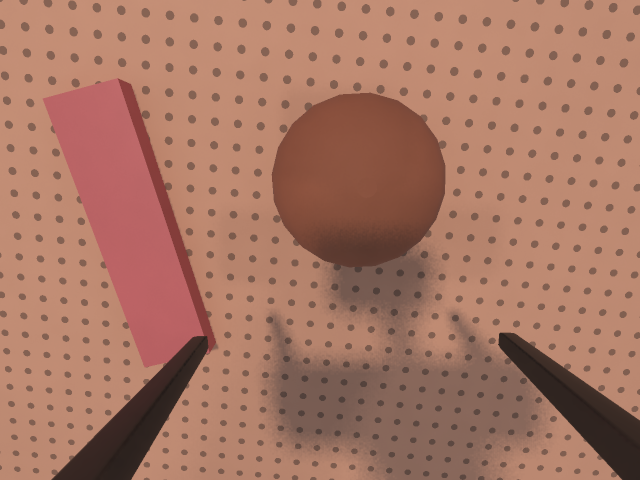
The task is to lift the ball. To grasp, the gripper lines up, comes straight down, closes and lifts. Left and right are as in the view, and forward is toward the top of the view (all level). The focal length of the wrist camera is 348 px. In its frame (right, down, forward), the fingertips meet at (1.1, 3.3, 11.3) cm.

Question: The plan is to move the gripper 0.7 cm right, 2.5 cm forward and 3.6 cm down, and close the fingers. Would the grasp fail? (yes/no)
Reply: yes

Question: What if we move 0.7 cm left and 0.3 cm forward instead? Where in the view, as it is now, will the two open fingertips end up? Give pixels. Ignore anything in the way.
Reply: (186, 334) and (478, 330)

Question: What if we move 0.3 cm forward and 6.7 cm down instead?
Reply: (249, 272) and (434, 270)

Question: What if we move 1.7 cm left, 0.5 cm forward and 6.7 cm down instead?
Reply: (215, 268) and (400, 266)

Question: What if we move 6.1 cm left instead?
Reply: (21, 341) and (309, 338)
